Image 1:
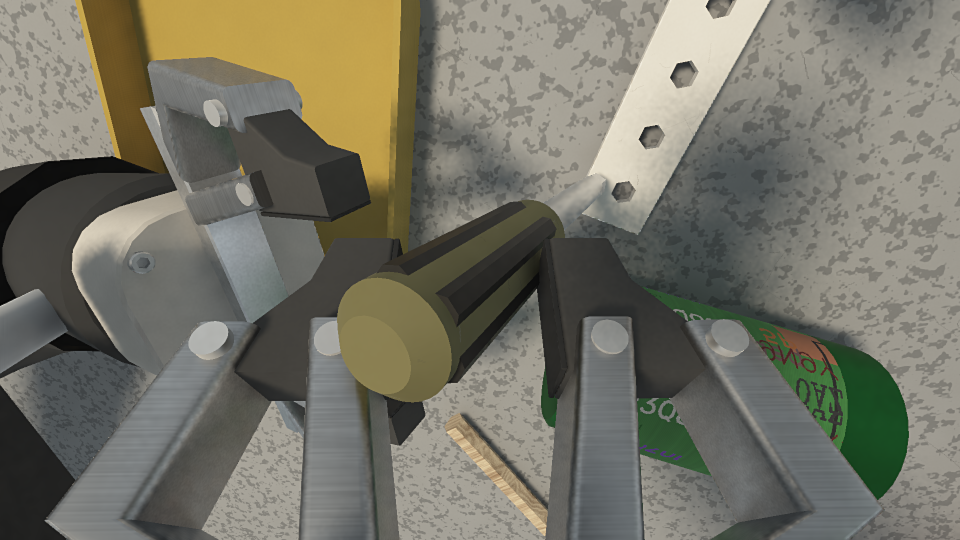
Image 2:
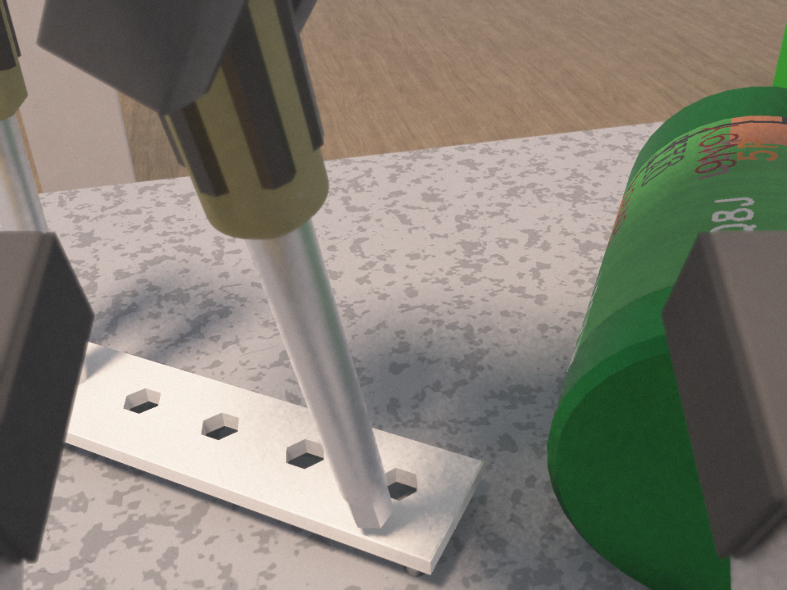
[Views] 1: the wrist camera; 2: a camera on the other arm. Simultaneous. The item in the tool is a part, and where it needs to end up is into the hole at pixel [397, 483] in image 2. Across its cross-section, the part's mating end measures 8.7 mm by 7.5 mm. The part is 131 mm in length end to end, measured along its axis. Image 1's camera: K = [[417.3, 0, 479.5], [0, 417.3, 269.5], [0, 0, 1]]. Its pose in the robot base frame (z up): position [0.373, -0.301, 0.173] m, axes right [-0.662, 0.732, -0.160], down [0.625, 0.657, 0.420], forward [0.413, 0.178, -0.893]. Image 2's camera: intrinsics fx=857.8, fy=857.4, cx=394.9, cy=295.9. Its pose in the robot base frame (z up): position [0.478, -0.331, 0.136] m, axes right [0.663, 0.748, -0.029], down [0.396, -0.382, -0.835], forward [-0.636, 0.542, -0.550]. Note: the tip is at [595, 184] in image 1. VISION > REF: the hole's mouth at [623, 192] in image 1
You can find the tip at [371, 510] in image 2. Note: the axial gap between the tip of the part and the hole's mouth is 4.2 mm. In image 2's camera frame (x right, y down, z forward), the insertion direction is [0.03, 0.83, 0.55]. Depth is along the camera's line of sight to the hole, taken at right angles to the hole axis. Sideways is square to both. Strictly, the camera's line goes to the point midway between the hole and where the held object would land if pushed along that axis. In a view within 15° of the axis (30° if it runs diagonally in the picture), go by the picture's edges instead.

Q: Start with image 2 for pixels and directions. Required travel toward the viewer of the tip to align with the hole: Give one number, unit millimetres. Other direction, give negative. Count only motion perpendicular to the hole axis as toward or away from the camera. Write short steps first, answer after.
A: Image 2: tip at [371, 510], hole at [397, 483]
Image 1: tip at [595, 184], hole at [623, 192]
Let g be the gap along the axis, d the offset away from image 2's camera, and s the offset to the right in image 2
s ≈ -5.2 mm
In image 2 it looks -4.7 mm out along the axis: 0.7 g + 0.72 d + 0.02 s = -4.7
In image 1 it looks -7.2 mm across the axis (right is positive): 0.9 d - 0.44 s = -7.2
Solving: g = 4.3 mm, d = -10.5 mm
Answer: -10.5
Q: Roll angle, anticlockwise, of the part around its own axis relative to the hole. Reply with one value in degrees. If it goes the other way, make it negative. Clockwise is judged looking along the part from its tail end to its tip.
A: 18
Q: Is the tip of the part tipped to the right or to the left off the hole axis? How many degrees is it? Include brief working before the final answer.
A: Tip at [371, 510]
50 mm back along its center line: [316, 344]
If it were straight, that would be at [357, 284]
The difference has a component of 41.2 px to the left
At about 6.72 px/mm, that's 41.2 / 6.72 = 6.1 mm
Its tail end leans asin(6.1 / 50) = 7° that way, so its tip points to the right
Answer: right, 7°
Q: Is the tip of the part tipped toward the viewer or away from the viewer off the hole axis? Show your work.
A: If it were straight, the part would be seen about 43° from end-on
It's seen about 29° from end-on
Its tail end leans 43 - 29 = 14° toward the viewer, so its tip points away from the viewer
Answer: away
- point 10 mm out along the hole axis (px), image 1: [627, 199]
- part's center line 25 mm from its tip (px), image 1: [581, 195]
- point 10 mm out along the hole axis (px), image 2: [396, 446]
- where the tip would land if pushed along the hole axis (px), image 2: [372, 526]
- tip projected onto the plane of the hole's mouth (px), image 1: [594, 181]
